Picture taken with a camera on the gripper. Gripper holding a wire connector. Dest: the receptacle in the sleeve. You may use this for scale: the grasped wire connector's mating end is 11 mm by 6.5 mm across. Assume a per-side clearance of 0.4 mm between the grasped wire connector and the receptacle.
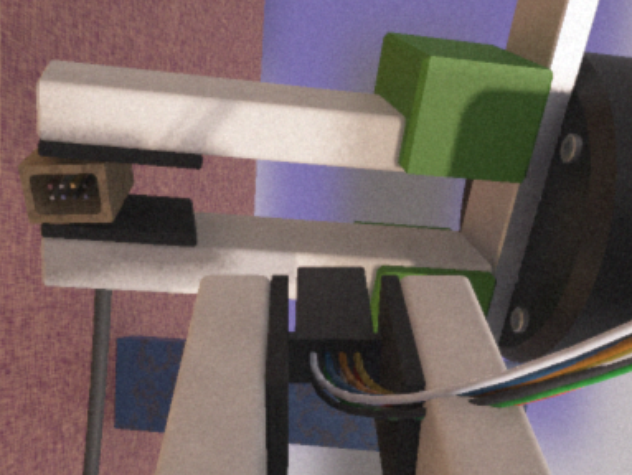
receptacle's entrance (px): x=65, y=194
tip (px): x=330, y=284
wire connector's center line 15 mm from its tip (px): x=332, y=326
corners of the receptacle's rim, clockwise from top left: x=28, y=174, x=96, y=173, x=102, y=214, x=36, y=215
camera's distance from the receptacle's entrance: 14.8 cm
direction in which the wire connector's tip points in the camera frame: [0.02, -0.53, 0.85]
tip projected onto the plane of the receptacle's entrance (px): x=327, y=247
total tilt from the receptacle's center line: 1°
